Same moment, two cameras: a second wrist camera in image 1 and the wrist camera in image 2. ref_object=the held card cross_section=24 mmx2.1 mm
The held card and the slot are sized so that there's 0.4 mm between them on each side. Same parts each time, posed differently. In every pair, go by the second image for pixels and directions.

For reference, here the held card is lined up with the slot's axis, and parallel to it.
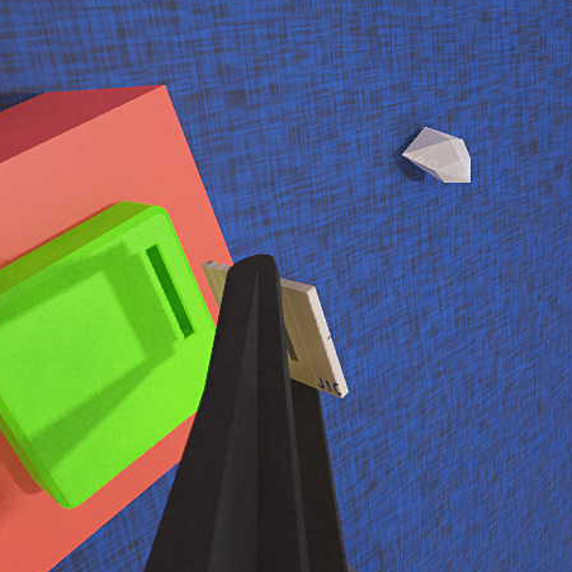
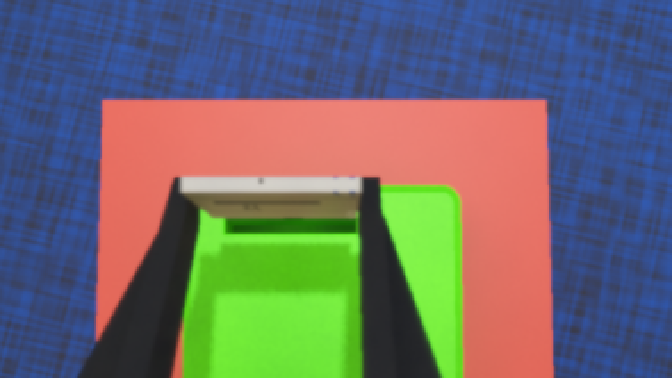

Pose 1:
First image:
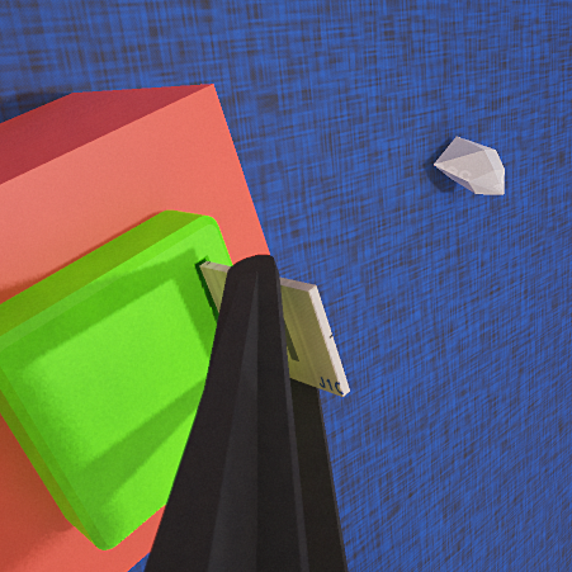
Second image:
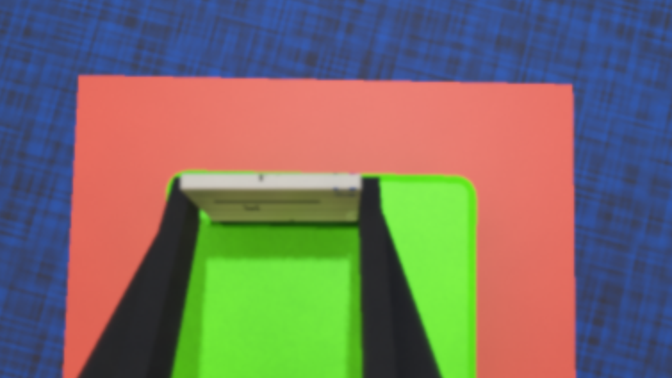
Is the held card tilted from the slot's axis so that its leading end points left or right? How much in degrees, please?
0 degrees
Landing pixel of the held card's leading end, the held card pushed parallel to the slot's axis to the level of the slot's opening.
[284, 215]

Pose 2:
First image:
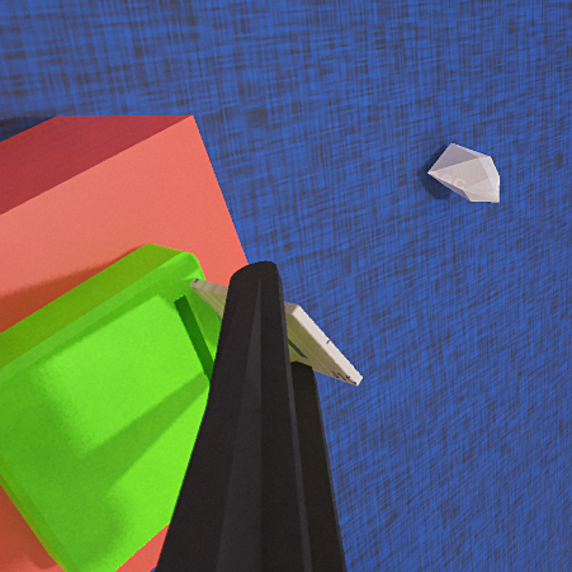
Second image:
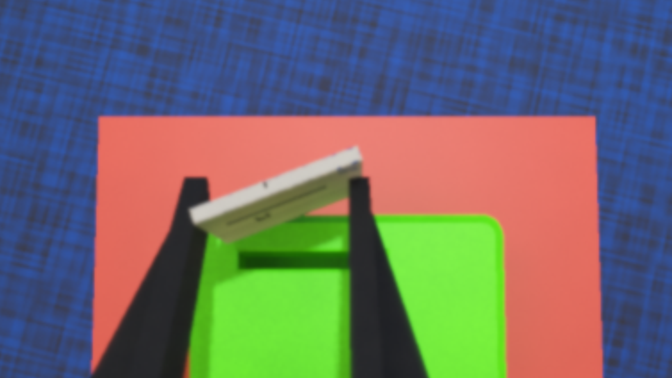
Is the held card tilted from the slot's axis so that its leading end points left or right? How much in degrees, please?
1 degree right
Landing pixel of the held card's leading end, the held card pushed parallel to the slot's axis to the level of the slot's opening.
[292, 212]
